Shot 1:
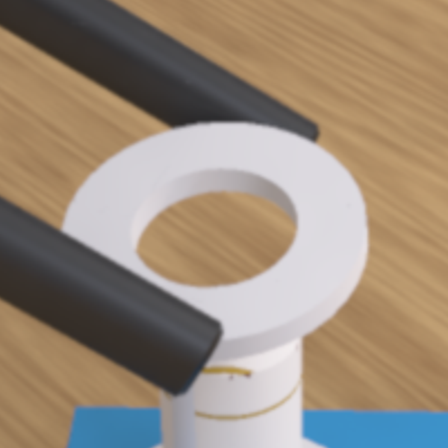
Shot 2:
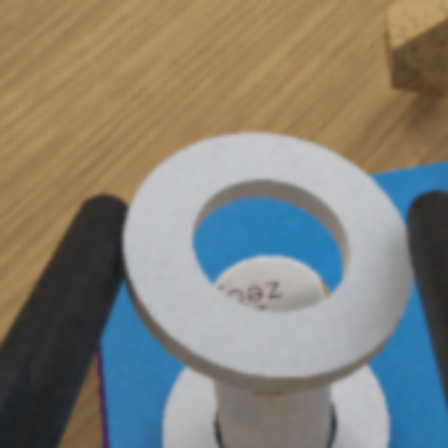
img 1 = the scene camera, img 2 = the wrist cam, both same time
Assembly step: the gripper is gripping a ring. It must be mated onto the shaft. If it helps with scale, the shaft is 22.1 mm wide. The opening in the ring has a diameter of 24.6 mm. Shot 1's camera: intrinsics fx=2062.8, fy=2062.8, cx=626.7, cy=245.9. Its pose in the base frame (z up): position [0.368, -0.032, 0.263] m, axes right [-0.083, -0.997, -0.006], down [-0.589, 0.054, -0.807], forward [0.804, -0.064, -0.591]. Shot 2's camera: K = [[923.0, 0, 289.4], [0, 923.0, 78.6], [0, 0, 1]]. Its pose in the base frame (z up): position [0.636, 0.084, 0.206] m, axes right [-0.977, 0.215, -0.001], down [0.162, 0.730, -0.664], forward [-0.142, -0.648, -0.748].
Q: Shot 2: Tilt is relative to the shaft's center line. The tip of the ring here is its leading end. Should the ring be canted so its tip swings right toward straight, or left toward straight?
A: Right
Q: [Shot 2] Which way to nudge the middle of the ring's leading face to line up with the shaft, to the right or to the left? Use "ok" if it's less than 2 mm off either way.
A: ok
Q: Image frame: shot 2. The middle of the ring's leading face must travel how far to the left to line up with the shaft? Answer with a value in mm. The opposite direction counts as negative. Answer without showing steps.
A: 0.3
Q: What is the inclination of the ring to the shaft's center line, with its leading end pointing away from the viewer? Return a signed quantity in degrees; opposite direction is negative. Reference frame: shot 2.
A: 2
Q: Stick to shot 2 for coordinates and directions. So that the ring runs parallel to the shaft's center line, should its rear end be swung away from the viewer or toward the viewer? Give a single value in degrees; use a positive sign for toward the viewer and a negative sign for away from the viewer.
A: -2
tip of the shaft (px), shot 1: x=229, y=320
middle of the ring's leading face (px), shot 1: x=218, y=248
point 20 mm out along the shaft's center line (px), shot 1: x=226, y=215
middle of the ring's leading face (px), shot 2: x=266, y=260
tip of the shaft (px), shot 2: x=267, y=303
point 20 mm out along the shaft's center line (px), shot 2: x=262, y=229
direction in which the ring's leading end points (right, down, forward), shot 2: [-0.18, 0.71, 0.68]
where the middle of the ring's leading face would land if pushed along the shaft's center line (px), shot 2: x=270, y=309
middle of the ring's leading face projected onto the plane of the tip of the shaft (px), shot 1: x=220, y=320
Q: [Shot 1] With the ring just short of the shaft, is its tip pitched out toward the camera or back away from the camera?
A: Back away from the camera
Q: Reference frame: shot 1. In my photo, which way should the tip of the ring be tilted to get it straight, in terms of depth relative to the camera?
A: Toward the camera
